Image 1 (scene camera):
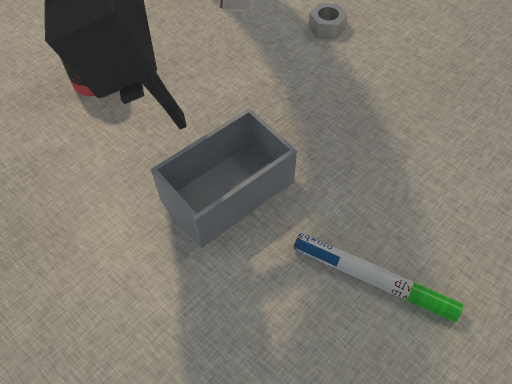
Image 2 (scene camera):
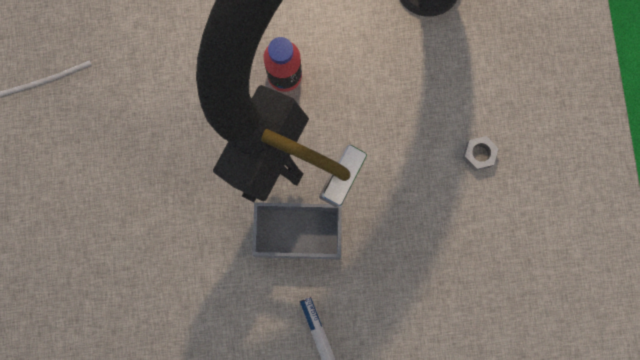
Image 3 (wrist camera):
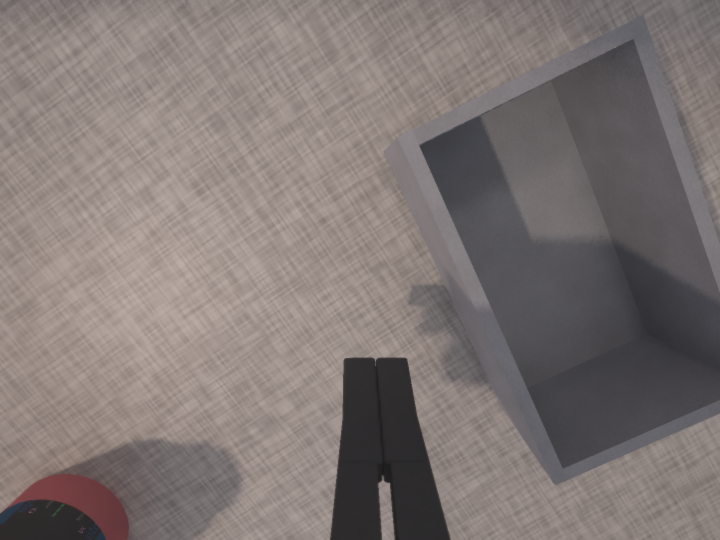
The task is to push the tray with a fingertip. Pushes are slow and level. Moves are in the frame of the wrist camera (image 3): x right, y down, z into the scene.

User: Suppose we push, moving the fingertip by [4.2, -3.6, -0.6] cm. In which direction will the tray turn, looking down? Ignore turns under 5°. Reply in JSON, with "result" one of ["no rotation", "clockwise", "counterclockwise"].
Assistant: {"result": "clockwise"}
